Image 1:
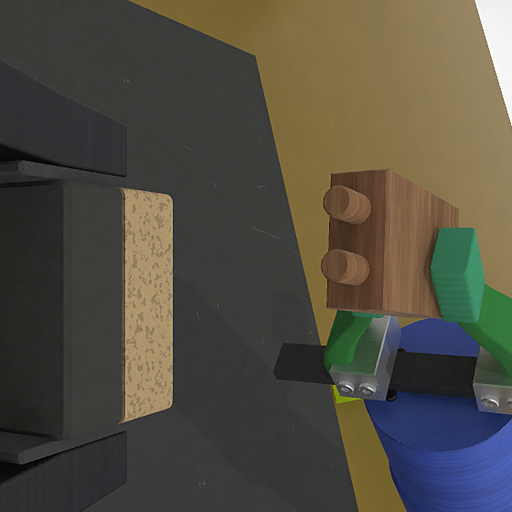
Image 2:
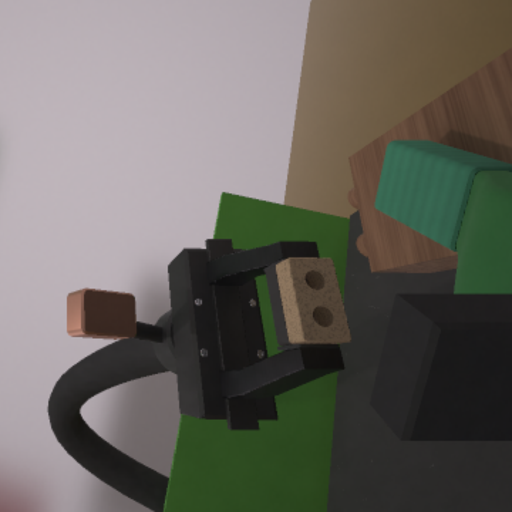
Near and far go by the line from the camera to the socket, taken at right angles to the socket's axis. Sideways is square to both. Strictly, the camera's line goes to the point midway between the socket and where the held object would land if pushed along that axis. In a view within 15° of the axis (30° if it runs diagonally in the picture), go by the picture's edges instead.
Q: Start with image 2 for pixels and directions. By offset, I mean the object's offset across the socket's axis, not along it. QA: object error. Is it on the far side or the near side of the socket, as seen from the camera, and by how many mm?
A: Near side, 9.3 mm

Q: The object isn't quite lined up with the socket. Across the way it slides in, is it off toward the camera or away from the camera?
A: toward

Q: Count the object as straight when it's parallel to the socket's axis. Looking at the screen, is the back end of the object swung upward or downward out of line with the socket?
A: downward

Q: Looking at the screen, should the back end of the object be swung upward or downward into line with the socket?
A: upward

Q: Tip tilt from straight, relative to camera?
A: 6° away from the camera.

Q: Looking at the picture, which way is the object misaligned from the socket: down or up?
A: Up
